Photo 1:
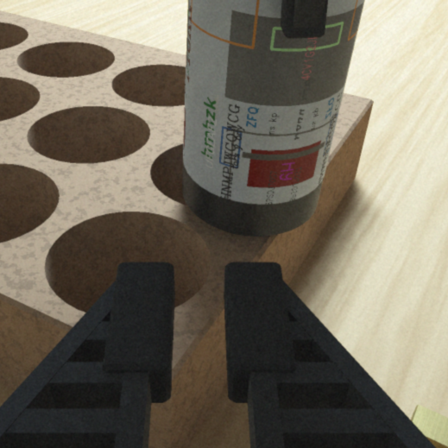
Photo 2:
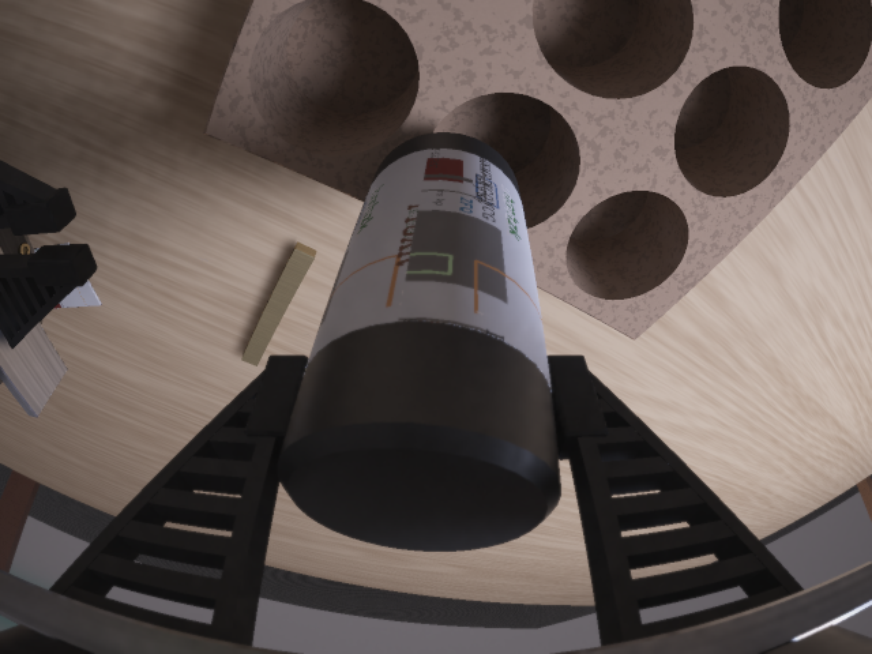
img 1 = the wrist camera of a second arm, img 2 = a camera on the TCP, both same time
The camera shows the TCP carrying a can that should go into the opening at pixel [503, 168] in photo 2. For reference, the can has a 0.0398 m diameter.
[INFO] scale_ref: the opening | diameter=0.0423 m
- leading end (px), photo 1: (249, 196)
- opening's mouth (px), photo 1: (216, 172)
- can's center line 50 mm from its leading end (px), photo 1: (270, 31)
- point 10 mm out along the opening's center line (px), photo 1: (218, 144)
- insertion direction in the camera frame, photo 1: [-0.04, 0.79, 0.61]
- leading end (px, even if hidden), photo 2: (445, 198)
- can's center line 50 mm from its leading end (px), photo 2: (433, 328)
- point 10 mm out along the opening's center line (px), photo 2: (509, 184)
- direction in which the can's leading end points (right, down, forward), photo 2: [0.08, -0.71, 0.70]
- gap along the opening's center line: 1.5 mm
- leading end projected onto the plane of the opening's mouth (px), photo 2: (445, 195)
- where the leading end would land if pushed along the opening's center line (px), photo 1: (248, 200)
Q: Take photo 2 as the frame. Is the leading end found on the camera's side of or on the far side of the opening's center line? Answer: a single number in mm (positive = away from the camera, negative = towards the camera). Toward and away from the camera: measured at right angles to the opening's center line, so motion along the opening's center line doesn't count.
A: +5.1
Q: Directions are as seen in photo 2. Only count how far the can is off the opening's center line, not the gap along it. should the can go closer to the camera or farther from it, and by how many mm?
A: closer to the camera, 5.1 mm
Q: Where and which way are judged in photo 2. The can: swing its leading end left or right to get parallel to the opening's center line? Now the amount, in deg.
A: left, 4 degrees
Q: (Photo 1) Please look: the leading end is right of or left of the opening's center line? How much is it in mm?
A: right, 10.5 mm
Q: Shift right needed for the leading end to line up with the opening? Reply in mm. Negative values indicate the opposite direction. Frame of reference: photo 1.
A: -10.5
